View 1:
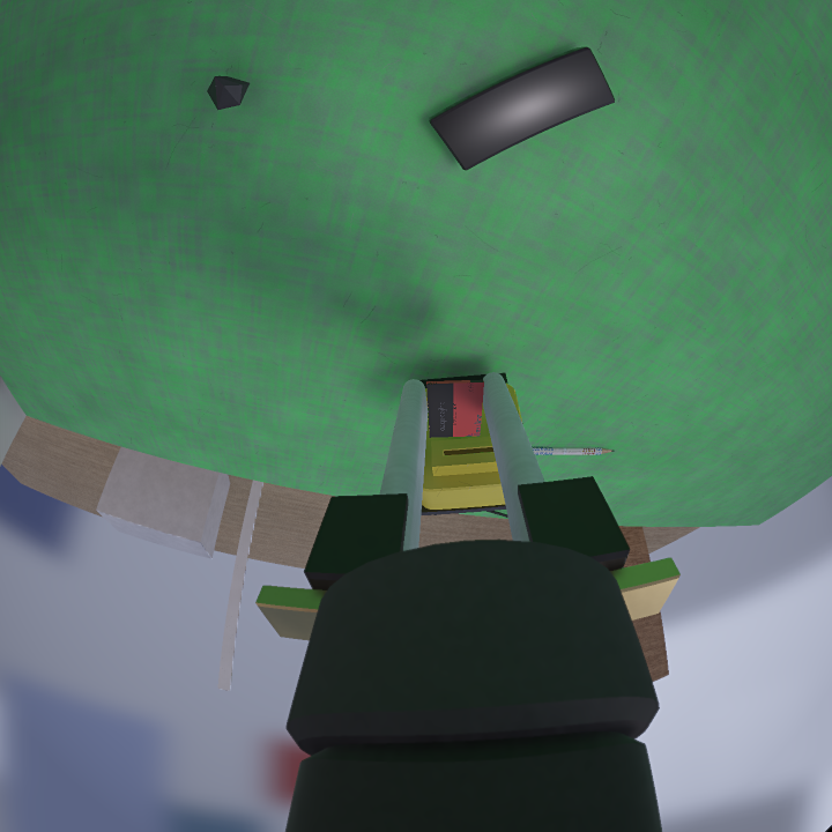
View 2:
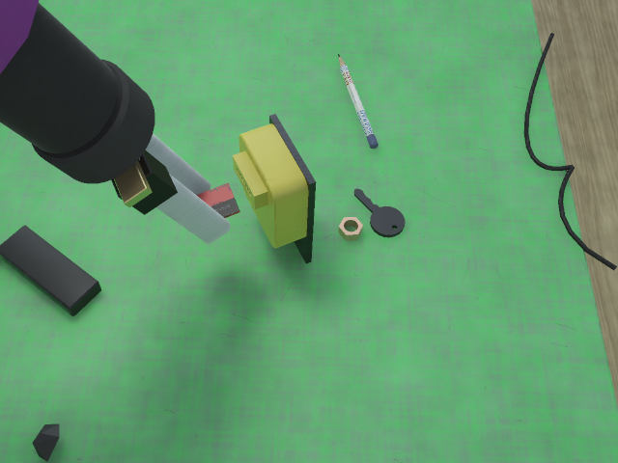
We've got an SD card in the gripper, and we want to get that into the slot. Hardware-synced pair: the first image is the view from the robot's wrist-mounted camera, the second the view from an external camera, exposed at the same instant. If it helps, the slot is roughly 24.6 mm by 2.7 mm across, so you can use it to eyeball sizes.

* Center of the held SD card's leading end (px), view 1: (454, 435)
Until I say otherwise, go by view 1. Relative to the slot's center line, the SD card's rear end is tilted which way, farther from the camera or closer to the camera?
Farther
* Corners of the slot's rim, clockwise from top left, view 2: (236, 167), (250, 194), (250, 197), (236, 170)
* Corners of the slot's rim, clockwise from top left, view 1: (443, 450), (493, 446), (494, 451), (444, 455)
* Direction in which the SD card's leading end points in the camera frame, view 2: [0.92, -0.37, 0.08]
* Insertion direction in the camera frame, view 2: [0.90, -0.35, 0.25]
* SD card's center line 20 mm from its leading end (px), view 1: (455, 403)
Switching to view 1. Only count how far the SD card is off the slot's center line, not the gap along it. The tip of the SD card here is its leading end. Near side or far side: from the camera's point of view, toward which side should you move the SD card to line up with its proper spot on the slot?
Near side
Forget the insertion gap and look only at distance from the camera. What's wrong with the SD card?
Too far from the camera.
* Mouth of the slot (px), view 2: (243, 182)
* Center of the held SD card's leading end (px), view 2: (234, 197)
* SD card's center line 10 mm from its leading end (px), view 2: (220, 202)
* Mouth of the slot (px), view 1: (468, 450)
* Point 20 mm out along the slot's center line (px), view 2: (215, 192)
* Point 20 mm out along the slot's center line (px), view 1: (468, 426)
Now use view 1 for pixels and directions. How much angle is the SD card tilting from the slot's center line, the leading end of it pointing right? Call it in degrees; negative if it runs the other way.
-3.9
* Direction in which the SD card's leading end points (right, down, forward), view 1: [0.07, 0.74, 0.67]
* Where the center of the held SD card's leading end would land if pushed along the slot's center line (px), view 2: (247, 192)
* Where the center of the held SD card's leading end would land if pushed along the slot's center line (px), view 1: (455, 446)
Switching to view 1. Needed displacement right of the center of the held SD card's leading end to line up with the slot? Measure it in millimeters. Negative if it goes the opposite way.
6.4
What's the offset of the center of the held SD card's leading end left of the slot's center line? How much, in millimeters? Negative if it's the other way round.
6.4
